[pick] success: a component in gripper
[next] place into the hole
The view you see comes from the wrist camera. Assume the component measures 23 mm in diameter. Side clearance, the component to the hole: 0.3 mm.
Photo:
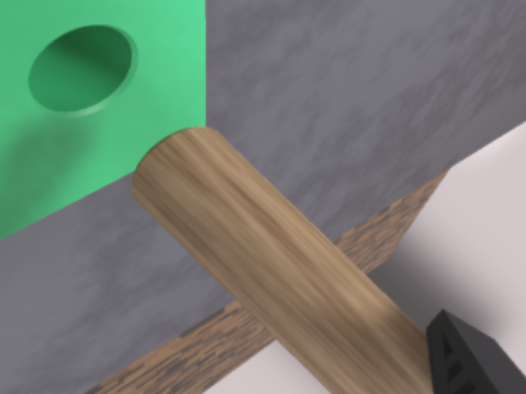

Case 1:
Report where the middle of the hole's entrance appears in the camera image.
(86, 73)
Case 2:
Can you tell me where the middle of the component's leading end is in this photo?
(173, 162)
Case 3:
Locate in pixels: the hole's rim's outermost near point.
(56, 43)
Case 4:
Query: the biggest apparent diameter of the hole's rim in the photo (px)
110
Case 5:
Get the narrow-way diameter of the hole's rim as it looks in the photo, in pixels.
77
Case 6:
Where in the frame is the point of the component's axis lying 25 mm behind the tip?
(253, 239)
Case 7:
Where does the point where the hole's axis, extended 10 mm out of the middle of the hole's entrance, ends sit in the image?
(117, 103)
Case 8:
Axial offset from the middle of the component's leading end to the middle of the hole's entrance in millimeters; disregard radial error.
27.8 mm
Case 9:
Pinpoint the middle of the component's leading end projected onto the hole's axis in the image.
(173, 158)
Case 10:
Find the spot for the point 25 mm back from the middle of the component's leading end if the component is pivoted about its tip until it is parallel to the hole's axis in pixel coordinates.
(253, 239)
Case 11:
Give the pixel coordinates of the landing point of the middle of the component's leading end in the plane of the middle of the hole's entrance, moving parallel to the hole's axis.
(87, 77)
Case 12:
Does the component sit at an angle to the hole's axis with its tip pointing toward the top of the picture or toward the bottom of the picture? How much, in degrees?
0.0°
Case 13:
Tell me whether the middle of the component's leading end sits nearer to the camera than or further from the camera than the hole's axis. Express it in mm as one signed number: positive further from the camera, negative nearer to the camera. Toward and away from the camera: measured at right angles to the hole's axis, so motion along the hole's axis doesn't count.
1.2
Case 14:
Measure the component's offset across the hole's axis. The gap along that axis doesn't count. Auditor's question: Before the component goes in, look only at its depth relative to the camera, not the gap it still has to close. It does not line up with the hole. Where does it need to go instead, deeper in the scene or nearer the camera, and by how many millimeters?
Nearer the camera, 1.2 mm
